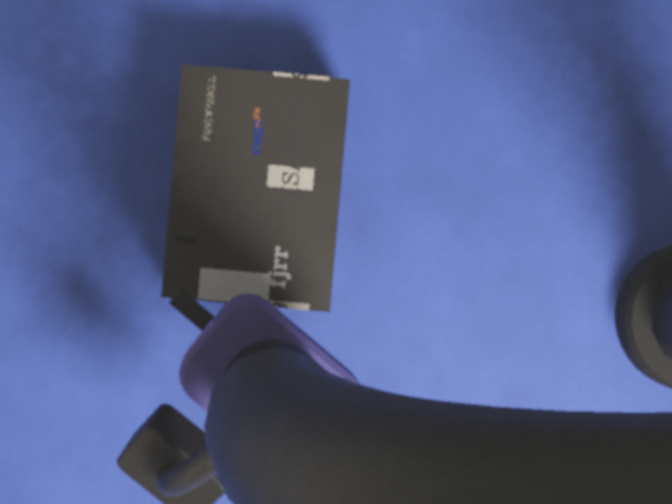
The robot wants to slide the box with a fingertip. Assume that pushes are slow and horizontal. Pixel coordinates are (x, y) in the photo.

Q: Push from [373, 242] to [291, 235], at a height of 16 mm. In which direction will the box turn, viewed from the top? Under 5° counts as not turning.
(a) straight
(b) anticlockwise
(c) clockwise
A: c
